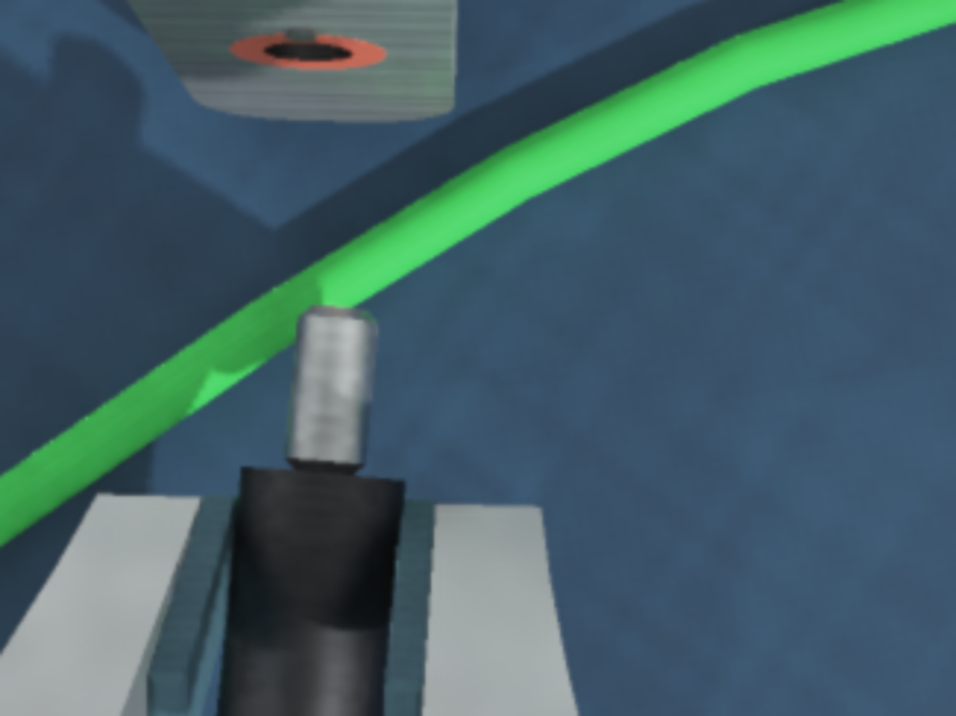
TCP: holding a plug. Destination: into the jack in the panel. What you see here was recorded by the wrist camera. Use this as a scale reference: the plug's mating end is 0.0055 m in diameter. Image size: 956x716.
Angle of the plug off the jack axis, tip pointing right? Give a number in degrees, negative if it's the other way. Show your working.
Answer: Tip at x=339, y=308
20 mm back along its center line: x=310, y=612
If it were straight, that would be at x=327, y=613
The difference has a component of 17.0 px left
At about 15.26 px/mm, that's 17.0 / 15.26 = 1.1 mm
Its rear end leans asin(1.1 / 20) = 3° that way, so its tip points right
Final answer: 3
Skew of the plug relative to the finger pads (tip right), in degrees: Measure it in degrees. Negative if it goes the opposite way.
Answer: 3
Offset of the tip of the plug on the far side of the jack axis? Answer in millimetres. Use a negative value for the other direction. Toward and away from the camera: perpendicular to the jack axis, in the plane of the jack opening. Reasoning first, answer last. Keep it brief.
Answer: Tip at x=339, y=308, jack at x=308, y=51
Gap along the axis ≈ 16.1 mm
Pushed straight in, it lands at x=347, y=75
Its miss has a component of 22.3 px to the far side
Scale that way ≈ 3.16 px/mm
Offset = 22.3 / 3.16 = 7.1 mm
Final answer: 7.1
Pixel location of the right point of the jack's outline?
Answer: x=353, y=53
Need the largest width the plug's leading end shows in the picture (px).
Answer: 57 px
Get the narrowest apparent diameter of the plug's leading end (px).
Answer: 5 px
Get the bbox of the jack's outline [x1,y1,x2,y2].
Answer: [262, 41, 353, 61]
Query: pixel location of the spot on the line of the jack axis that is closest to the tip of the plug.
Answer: x=298, y=297
